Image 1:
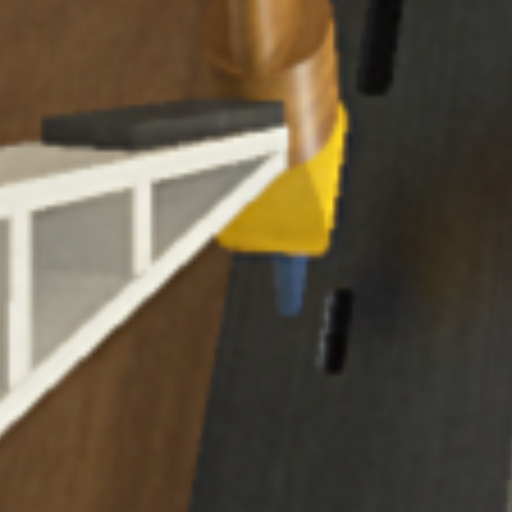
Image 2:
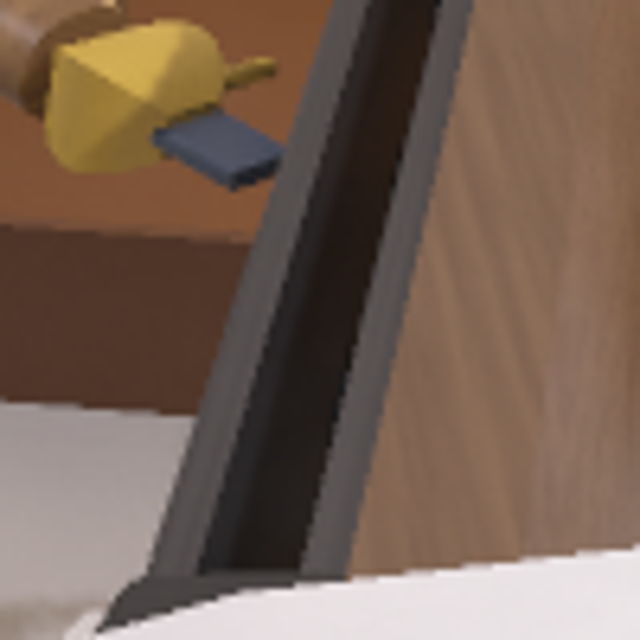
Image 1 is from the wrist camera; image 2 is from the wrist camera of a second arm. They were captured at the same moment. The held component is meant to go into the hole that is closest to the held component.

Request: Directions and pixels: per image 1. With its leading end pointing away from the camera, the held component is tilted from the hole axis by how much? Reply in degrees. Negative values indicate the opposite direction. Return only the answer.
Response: 2

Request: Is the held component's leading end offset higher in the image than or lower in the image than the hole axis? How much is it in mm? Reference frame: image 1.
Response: 2.7 mm higher

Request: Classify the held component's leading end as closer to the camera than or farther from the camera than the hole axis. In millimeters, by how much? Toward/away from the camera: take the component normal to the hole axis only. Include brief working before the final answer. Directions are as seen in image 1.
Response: Image 1: leading end at (293, 284), hole at (336, 329)
Image 2: leading end at (263, 171), hole at (366, 174)
Let g be the gap along the axis, d the offset away from image 1's camera, and s the offset downward in image 1
s ≈ -2.7 mm
In image 1 it looks 6.0 mm out along the axis: 0.37 g + 0.93 d + 0.02 s = 6.0
In image 2 it looks 9.6 mm out along the axis: 0.99 g - 0.12 d + 0.11 s = 9.6
Solving: g = 10.3 mm, d = 2.4 mm
So: 2.4 mm farther

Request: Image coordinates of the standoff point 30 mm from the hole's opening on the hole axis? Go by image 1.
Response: (226, 285)

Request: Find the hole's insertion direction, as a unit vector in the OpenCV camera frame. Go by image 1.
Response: [0.35, 0.35, 0.87]

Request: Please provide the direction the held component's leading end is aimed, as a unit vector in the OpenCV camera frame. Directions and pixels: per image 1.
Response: [0.05, 0.79, 0.61]

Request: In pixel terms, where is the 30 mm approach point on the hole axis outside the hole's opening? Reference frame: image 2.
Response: (44, 173)

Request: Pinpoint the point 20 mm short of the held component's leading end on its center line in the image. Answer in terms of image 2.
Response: (111, 83)

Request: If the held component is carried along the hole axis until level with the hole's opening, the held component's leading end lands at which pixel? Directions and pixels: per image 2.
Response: (372, 172)

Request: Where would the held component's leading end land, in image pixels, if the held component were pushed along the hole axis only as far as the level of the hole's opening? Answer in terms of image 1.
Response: (327, 299)

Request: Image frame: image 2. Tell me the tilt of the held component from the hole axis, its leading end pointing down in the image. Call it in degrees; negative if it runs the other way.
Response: 25

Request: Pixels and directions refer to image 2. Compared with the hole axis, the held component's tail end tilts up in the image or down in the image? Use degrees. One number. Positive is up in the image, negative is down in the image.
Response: 25
